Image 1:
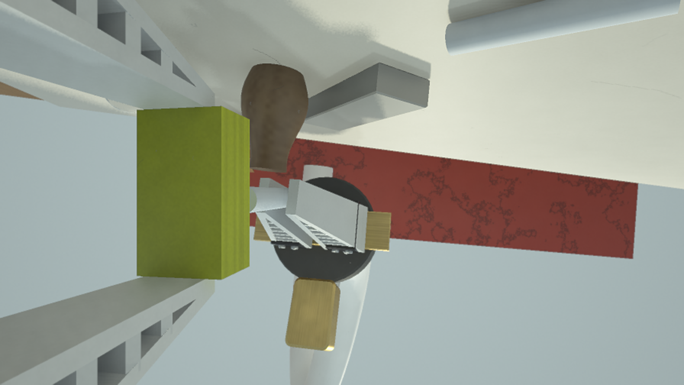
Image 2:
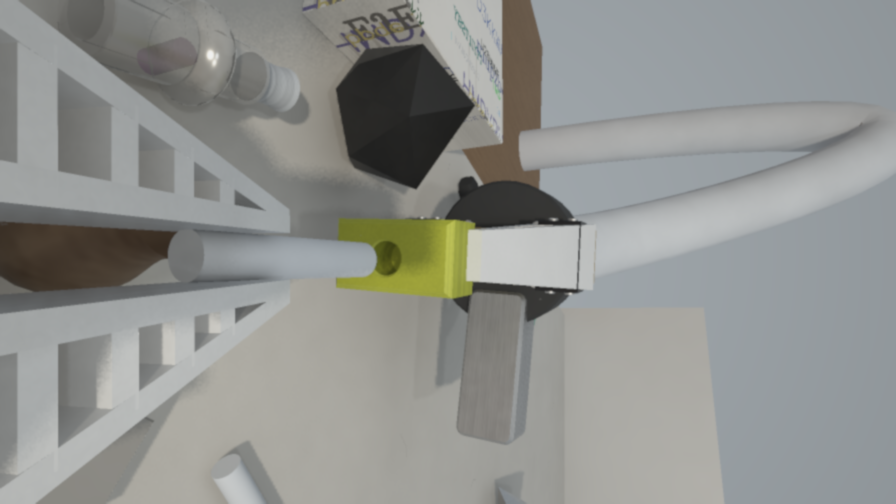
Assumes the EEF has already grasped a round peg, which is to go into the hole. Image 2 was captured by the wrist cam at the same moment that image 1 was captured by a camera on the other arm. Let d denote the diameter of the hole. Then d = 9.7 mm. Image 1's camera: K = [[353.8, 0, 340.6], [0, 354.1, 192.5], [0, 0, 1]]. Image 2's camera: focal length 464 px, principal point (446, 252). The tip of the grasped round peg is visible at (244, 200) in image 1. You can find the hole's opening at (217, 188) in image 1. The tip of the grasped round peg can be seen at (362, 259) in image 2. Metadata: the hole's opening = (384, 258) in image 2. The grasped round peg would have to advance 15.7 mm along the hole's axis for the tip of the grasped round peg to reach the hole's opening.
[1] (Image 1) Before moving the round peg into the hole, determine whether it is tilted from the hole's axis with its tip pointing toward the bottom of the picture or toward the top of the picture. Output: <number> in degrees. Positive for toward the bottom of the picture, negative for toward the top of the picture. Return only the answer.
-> 0
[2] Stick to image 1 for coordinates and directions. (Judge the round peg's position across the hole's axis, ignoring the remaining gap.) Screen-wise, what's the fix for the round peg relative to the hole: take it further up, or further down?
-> Take it further up on the screen.
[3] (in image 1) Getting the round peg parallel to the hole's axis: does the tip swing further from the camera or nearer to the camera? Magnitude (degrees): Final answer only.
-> Further, 1°
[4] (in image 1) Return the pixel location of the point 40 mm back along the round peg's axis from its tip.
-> (283, 197)
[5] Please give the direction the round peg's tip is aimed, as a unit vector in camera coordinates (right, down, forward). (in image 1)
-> [-0.15, 0.00, -0.99]
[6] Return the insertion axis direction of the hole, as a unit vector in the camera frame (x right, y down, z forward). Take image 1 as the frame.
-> [-0.17, 0.00, -0.99]
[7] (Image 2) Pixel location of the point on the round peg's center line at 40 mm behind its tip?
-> (221, 256)
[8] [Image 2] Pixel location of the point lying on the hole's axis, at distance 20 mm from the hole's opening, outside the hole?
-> (339, 258)
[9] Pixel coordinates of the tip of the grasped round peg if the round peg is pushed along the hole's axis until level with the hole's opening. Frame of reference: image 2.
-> (395, 259)
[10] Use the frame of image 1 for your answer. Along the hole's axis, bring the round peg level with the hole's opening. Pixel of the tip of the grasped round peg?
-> (218, 201)
